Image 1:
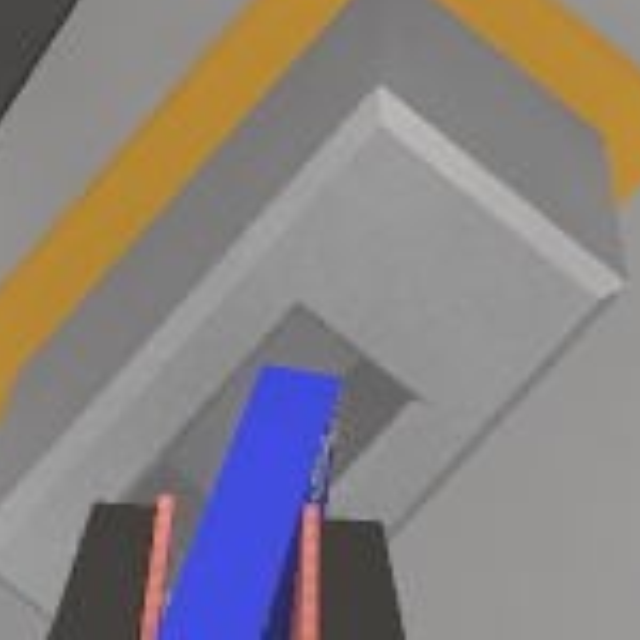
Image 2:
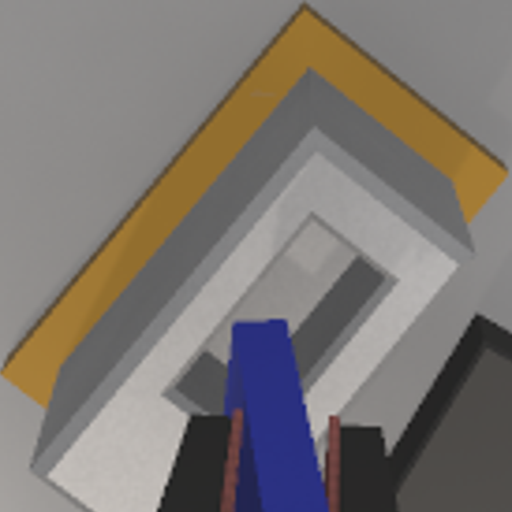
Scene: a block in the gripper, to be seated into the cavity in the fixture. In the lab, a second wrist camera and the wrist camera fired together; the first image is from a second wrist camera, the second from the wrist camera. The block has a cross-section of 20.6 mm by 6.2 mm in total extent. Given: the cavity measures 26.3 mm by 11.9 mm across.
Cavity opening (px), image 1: x=251, y=476
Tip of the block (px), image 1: x=288, y=497
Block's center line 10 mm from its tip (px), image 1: x=262, y=576
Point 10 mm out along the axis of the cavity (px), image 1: x=240, y=563
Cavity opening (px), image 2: x=280, y=336
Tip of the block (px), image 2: x=250, y=401
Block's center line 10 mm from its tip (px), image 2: x=259, y=458
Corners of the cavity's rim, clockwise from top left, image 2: x=312, y=223, x=387, y=282, x=248, y=450, x=173, y=392
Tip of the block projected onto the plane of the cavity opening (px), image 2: x=251, y=368
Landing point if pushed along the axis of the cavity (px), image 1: x=294, y=434

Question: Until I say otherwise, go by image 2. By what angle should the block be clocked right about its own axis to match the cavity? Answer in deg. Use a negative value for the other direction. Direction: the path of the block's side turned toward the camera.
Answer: 34

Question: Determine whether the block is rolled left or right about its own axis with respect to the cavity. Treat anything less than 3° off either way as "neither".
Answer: Left

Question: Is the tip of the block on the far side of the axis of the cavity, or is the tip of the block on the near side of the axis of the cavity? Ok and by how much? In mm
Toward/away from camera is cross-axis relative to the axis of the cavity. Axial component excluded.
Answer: 3.8 mm to the far side

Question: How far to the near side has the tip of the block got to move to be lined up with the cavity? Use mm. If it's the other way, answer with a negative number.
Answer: 3.8

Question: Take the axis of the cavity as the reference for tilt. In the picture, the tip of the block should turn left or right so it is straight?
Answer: right

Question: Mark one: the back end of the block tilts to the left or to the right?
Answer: right

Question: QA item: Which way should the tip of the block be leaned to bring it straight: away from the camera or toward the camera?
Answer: The tip should be leaned 5° away from the camera.
